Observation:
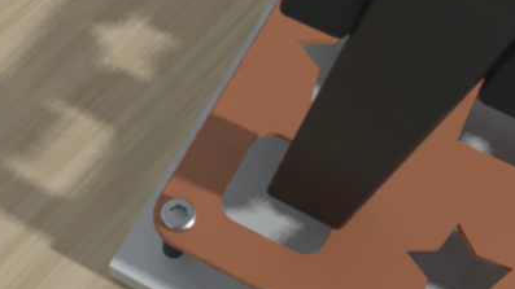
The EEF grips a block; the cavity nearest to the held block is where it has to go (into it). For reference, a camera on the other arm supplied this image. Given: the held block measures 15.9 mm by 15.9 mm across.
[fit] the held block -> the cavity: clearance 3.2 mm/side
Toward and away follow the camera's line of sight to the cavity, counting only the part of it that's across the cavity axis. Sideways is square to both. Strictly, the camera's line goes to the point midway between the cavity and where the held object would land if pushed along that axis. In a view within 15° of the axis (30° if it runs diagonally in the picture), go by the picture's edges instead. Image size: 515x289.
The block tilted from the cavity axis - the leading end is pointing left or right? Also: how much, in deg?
left, 2°
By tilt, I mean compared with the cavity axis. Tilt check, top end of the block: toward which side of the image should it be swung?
Left
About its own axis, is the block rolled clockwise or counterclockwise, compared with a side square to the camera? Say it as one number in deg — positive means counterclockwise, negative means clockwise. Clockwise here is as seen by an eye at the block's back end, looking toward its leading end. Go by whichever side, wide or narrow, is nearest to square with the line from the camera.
7
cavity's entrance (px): (287, 190)
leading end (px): (318, 179)
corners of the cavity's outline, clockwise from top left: (261, 124), (359, 172), (316, 262), (213, 210)
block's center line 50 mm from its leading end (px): (438, 8)
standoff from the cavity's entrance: 6 mm
